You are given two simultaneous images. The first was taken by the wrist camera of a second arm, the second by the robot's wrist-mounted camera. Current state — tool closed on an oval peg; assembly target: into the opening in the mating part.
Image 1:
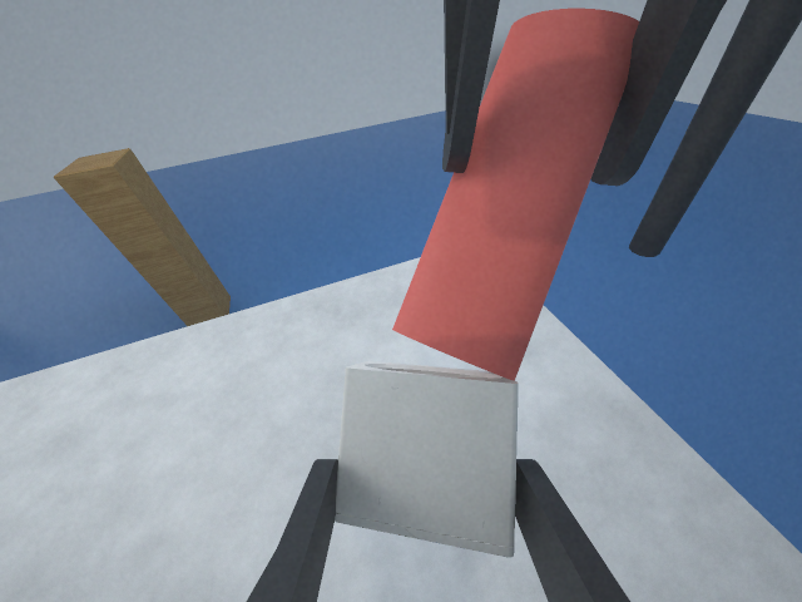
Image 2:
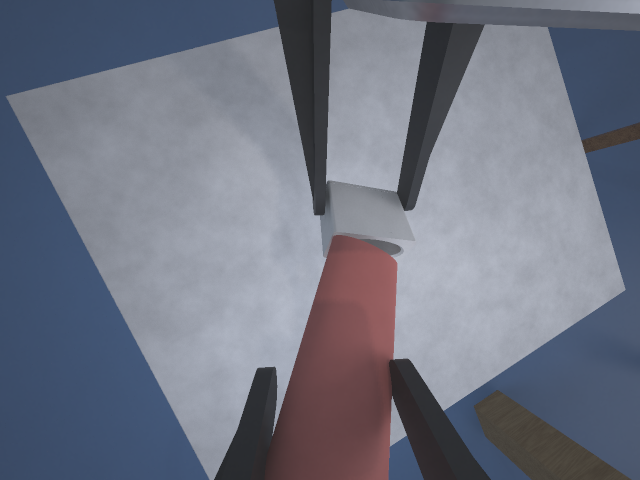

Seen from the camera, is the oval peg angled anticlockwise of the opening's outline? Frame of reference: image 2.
No
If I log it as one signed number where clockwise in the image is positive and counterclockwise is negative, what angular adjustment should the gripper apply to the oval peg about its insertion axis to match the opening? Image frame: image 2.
-7°
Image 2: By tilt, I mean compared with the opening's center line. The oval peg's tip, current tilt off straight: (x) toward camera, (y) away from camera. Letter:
y
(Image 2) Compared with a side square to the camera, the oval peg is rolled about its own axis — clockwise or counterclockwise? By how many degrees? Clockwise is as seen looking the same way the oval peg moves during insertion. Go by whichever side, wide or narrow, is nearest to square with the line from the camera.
Clockwise, 23°
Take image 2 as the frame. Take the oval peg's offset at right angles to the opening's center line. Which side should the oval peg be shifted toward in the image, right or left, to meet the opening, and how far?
Right, 2 mm
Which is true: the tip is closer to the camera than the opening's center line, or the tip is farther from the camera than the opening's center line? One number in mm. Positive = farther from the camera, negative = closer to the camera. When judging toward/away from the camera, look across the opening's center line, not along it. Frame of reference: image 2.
-6
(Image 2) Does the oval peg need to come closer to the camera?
No.
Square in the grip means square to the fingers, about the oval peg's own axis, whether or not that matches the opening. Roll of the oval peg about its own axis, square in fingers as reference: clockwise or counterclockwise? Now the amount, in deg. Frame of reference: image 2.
Clockwise, 21°
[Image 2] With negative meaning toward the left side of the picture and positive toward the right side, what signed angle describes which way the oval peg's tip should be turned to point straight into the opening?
-16°
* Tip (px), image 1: (449, 353)
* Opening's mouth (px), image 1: (430, 370)
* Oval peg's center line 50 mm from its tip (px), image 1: (523, 160)
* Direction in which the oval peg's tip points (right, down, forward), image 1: [-0.37, 0.93, -0.03]
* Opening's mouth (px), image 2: (368, 249)
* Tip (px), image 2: (365, 251)
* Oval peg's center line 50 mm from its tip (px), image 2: (344, 379)
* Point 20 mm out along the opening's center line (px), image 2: (378, 289)
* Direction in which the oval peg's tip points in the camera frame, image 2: [0.25, -0.71, 0.66]
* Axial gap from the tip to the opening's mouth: 5 mm
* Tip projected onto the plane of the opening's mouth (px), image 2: (363, 242)
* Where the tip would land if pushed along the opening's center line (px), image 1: (448, 374)
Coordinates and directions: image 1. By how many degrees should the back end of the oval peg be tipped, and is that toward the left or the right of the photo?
18°, toward the left.
